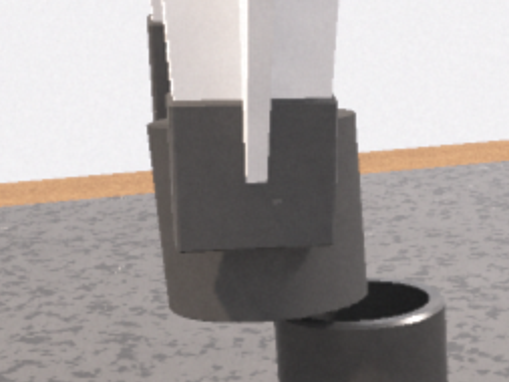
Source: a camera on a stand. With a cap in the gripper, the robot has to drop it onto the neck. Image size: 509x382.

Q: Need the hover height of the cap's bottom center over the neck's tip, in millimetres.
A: 2
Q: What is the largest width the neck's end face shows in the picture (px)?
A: 166
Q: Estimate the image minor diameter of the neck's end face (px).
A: 47
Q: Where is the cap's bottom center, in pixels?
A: (269, 298)
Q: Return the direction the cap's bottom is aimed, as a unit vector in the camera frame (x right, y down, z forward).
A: [0.05, 0.93, 0.35]
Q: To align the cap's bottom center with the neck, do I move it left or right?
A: right
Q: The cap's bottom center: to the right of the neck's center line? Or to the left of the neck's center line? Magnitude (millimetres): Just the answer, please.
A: 16 mm left
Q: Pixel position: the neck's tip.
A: (359, 300)
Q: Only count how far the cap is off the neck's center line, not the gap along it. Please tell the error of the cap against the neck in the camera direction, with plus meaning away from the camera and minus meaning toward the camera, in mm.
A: -2 mm
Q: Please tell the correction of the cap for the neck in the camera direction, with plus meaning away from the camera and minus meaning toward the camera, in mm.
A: +2 mm
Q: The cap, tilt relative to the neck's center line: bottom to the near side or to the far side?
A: near side
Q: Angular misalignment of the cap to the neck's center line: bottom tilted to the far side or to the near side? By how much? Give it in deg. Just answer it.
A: 3 degrees to the near side
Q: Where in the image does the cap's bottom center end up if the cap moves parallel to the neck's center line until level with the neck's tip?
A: (269, 308)
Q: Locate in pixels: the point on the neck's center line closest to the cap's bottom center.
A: (358, 290)
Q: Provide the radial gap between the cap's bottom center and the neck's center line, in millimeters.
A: 16
